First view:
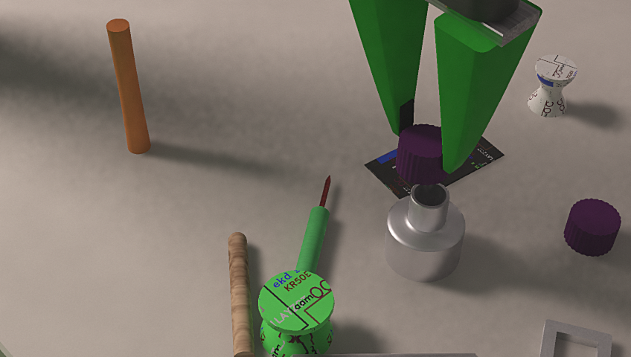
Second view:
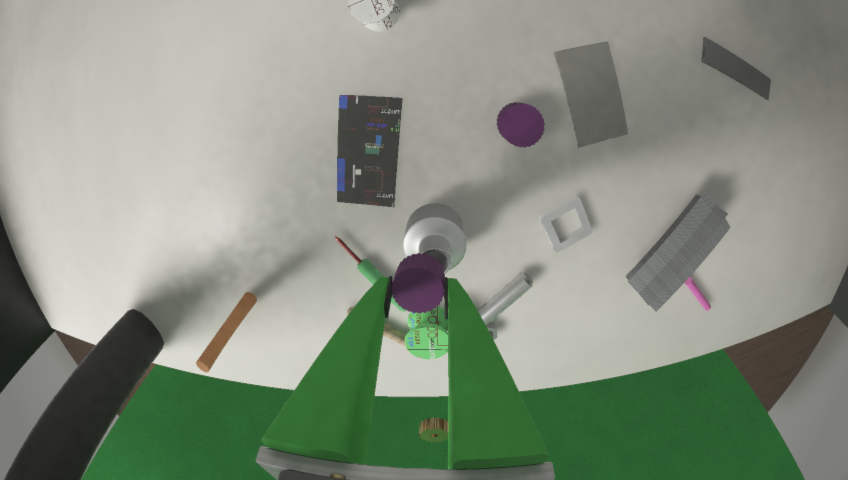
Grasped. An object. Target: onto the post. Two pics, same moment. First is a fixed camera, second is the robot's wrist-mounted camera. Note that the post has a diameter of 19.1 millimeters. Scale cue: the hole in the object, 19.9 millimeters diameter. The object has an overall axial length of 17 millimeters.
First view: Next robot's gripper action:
Swing the object's rear end 6° toward the viewer, pivoting on its leading end. Move the object 5.5 mm to the right and 4.5 mm toward the viewer. Then slide it straight on.

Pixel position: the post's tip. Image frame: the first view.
[430, 194]

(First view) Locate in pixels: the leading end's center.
[422, 167]

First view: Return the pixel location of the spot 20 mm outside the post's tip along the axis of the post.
[434, 164]

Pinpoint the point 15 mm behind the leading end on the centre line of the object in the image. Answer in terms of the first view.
[426, 143]

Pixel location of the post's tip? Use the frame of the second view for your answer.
[434, 263]

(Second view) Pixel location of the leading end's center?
[420, 275]

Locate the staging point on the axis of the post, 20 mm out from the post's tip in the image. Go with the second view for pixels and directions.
[433, 283]

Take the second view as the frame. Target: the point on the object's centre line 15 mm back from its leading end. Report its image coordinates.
[417, 289]

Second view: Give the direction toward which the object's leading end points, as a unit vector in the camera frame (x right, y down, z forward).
[0.08, -0.36, 0.93]

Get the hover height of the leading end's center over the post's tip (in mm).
12.5 mm

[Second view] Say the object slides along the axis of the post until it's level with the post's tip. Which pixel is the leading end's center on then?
[421, 263]

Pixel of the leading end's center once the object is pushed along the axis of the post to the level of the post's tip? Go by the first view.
[419, 186]
